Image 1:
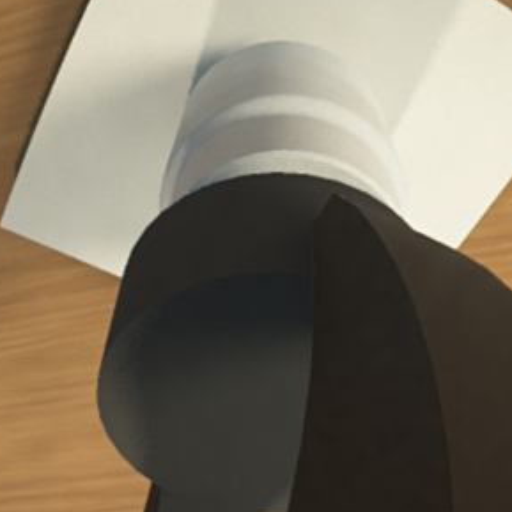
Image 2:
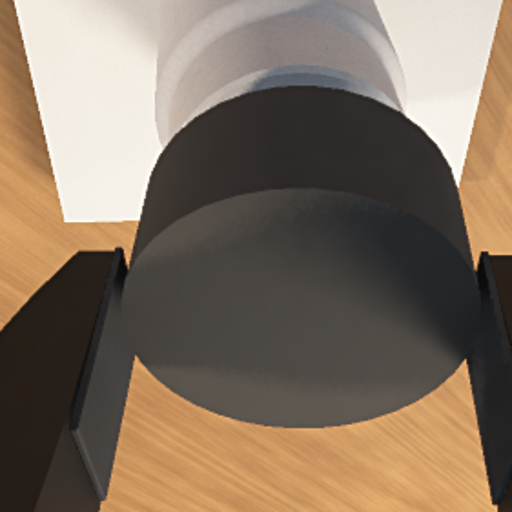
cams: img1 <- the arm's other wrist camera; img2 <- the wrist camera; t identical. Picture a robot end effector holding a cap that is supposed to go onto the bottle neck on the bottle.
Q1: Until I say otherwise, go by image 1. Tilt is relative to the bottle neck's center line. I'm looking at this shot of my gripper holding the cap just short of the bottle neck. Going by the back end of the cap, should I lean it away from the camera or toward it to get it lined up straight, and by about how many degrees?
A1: Toward the camera, 7.1°
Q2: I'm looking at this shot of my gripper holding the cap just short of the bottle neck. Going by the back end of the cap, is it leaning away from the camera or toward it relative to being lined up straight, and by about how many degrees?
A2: Away from the camera, 7.1°
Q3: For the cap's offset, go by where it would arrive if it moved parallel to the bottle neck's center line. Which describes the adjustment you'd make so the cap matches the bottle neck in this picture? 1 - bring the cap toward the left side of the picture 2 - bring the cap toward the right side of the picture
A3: 2
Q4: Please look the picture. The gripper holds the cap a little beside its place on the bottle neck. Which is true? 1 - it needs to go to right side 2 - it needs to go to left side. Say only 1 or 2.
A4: 1
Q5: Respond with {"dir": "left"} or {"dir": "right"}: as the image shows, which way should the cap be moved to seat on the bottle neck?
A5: {"dir": "right"}
